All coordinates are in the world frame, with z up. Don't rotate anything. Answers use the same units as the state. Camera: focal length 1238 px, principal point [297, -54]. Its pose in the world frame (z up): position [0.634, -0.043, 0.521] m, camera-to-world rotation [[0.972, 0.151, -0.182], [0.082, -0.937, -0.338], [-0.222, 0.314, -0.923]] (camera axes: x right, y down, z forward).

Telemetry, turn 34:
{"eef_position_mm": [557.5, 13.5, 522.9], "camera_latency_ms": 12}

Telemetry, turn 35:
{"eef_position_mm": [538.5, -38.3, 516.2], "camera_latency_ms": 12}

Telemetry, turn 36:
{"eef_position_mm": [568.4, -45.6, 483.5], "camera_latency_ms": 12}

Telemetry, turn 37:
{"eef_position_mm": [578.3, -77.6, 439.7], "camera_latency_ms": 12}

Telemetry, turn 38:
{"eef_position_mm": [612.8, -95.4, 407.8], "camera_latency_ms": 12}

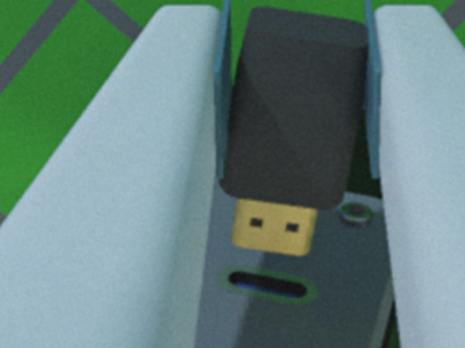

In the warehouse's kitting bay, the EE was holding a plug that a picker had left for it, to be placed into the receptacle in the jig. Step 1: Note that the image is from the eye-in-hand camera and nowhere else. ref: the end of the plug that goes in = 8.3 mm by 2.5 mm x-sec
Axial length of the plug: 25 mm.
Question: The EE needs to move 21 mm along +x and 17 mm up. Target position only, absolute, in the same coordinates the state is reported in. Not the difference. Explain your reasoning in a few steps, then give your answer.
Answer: Now at [612.8, -95.4, 407.8]
Move by [21.0, 0.0, 17.0]
x: 612.8 + 21.0 = 633.8
y: -95.4 + 0.0 = -95.4
z: 407.8 + 17.0 = 424.8
So: [633.8, -95.4, 424.8]
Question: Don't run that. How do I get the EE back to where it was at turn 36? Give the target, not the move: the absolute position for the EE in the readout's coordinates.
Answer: [568.4, -45.6, 483.5]
